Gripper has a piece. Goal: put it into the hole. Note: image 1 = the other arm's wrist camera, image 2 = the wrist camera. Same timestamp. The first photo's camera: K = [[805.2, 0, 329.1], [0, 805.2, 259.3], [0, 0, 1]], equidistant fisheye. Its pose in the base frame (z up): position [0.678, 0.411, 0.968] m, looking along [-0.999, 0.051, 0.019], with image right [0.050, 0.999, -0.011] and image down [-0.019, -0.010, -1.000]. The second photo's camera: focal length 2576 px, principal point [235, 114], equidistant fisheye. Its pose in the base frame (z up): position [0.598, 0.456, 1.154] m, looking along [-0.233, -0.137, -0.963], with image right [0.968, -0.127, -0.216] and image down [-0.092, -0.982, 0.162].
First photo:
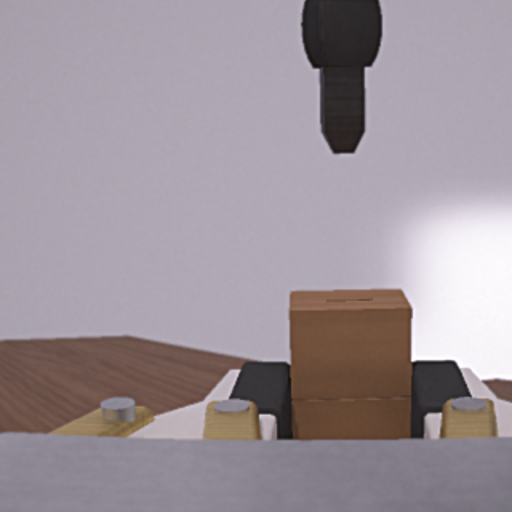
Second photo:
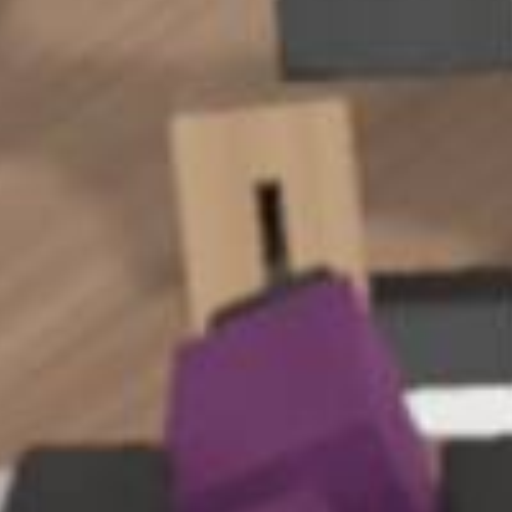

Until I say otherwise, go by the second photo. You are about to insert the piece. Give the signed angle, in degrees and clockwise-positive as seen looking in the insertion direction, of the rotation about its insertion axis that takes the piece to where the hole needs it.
+18°
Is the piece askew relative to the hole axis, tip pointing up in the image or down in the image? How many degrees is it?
0°
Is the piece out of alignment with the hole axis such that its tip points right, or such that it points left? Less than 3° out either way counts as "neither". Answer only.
neither
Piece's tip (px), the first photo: [343, 153]
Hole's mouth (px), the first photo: [348, 299]
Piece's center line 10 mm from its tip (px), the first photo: [342, 86]
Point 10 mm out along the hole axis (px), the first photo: [347, 235]
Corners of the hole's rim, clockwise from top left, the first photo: [326, 298], [369, 297], [370, 300], [326, 301]
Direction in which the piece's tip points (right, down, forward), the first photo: [0.02, 0.98, 0.19]
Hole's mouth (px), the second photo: [270, 224]
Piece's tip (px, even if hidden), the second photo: [295, 294]
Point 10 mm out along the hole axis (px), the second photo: [269, 251]
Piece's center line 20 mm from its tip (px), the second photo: [299, 369]
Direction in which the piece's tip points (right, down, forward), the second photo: [0.01, -0.16, 0.99]
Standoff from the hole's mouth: 22 mm
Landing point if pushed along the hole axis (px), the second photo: [294, 229]
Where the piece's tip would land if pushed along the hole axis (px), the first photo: [345, 301]
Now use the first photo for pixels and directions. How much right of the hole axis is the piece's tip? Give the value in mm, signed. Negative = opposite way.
0
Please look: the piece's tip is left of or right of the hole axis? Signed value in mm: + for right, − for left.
0
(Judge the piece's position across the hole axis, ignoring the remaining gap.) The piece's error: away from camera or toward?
Toward the camera.
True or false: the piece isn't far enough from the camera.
True
